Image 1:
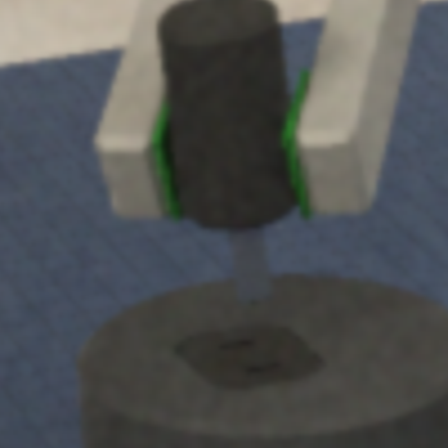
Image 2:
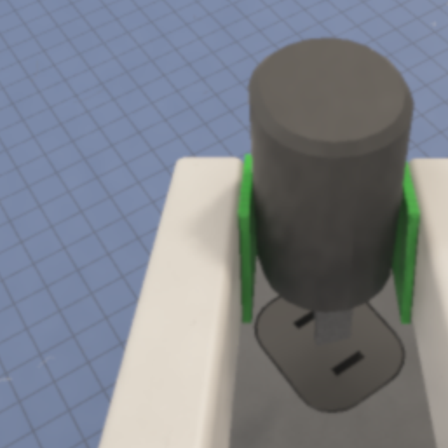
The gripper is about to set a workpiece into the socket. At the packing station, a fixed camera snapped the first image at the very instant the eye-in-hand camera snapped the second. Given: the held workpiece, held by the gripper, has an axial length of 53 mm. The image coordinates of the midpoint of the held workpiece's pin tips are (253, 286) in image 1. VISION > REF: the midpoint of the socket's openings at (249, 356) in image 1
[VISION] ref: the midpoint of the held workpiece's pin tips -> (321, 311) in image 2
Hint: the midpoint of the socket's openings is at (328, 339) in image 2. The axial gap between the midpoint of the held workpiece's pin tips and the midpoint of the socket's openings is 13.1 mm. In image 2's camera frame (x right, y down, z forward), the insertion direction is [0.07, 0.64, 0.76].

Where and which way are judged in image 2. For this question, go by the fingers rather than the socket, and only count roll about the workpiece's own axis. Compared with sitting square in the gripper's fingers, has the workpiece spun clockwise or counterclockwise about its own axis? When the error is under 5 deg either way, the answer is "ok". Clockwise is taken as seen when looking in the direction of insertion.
Counterclockwise
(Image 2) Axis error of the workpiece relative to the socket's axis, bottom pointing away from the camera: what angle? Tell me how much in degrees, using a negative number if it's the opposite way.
-3
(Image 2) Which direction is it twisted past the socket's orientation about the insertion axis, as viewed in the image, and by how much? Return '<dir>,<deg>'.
clockwise,18
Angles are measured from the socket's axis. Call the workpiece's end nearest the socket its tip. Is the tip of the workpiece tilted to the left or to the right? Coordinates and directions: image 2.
The tip is tilted to the left.
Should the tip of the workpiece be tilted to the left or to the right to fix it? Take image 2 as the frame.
The tip should be tilted to the right.
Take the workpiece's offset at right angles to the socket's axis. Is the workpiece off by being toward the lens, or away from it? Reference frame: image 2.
Toward the lens, 1.6 mm.
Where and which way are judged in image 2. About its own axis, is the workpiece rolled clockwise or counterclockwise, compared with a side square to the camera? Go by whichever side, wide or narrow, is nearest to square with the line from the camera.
Counterclockwise
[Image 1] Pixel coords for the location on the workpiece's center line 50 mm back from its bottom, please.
(218, 28)
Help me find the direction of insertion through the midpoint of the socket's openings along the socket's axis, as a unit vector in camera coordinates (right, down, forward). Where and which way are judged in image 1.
[0.04, 0.90, 0.42]
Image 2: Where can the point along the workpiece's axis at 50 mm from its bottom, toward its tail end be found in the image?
(329, 102)
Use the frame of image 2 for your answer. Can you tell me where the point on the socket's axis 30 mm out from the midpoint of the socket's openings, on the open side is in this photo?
(321, 248)
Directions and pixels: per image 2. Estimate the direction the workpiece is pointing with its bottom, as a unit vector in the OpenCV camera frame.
[0.00, 0.68, 0.73]
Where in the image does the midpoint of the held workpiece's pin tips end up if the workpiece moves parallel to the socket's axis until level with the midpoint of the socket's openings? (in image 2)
(324, 347)
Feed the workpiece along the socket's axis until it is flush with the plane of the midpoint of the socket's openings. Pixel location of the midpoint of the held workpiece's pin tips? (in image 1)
(256, 352)
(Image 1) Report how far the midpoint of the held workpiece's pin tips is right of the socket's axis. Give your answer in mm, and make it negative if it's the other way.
+1.2
